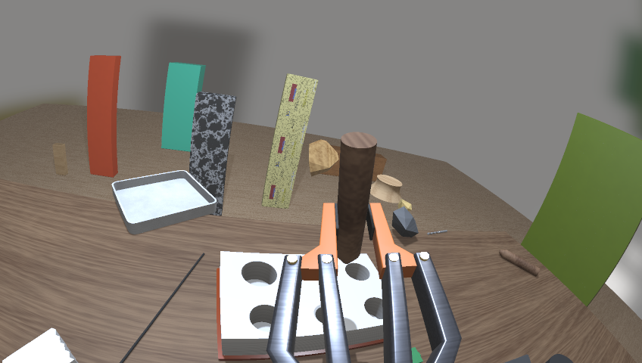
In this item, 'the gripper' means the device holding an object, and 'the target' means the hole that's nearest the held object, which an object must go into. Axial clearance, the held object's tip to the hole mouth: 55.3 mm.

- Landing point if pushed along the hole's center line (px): (325, 310)
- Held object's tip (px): (346, 260)
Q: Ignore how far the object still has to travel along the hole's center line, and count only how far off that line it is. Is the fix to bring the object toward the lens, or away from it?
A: Toward the lens, 3.3 mm.
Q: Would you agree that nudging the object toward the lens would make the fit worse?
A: No
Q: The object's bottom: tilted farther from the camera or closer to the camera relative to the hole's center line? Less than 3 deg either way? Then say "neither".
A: Farther
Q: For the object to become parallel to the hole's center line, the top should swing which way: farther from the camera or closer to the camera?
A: Farther
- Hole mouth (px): (327, 314)
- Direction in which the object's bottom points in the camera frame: [-0.01, 0.81, 0.58]
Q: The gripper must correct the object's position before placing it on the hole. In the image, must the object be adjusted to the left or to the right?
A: To the right
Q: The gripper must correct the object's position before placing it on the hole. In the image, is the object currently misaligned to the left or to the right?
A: To the left
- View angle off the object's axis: 38 deg
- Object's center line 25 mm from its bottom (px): (349, 235)
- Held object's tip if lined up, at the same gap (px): (348, 264)
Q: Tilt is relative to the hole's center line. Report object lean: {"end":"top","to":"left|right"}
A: {"end":"top","to":"left"}
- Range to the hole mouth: 22.0 cm
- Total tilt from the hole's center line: 18 deg
